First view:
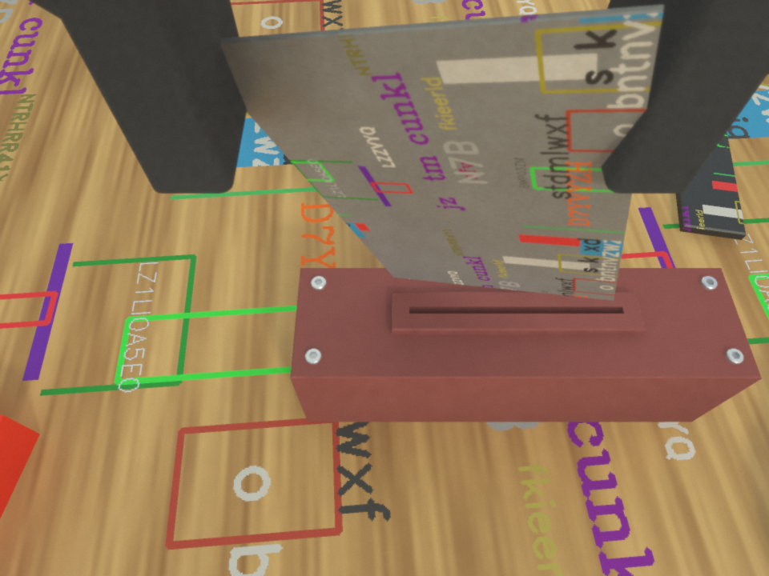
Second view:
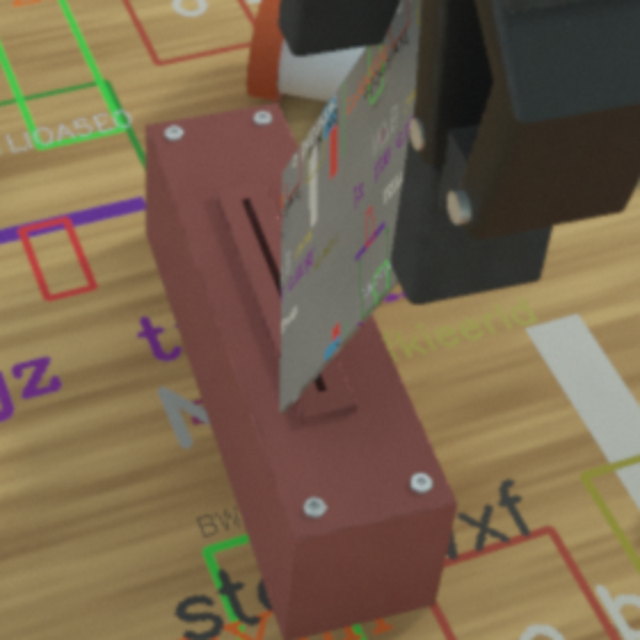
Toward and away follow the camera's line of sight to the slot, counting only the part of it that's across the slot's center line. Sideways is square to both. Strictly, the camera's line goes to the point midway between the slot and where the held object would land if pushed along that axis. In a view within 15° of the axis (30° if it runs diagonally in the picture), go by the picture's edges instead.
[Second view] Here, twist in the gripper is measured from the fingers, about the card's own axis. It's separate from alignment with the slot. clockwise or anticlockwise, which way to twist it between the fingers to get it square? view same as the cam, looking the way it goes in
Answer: anticlockwise

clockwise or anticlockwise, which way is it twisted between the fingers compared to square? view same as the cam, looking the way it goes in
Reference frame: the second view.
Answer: clockwise

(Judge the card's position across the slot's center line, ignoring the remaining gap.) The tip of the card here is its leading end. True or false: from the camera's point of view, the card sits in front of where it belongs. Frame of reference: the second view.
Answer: True

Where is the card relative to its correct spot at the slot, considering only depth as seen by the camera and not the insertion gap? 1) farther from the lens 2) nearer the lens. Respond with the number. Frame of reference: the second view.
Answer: 2

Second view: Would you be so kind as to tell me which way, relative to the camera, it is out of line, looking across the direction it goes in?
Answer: Toward the camera

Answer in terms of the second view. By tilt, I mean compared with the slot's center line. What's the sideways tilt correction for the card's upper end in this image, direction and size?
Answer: Left, 16.0°

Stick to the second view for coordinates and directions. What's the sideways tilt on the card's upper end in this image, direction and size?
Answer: Right, 16.0°

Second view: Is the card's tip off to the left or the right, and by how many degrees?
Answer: The left, 16.0°

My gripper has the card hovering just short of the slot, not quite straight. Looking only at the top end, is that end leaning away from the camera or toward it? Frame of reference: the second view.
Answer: Toward the camera.

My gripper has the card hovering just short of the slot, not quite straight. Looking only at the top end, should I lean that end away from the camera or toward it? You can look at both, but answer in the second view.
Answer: Away from the camera.

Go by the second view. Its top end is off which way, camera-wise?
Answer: Toward the camera.

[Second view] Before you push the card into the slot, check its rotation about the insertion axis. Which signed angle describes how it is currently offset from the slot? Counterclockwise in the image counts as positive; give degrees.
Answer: -14.7°

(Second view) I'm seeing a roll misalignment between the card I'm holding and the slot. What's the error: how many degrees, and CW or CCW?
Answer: 14.7° CW
